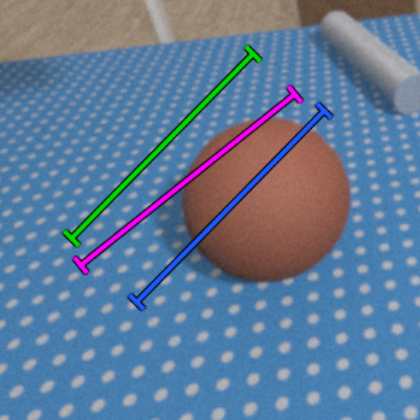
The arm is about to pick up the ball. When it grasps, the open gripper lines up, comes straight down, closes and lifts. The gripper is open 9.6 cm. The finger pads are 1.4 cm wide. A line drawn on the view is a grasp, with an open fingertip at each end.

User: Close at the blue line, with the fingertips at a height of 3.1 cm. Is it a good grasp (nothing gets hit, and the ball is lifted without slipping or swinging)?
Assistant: Yes.
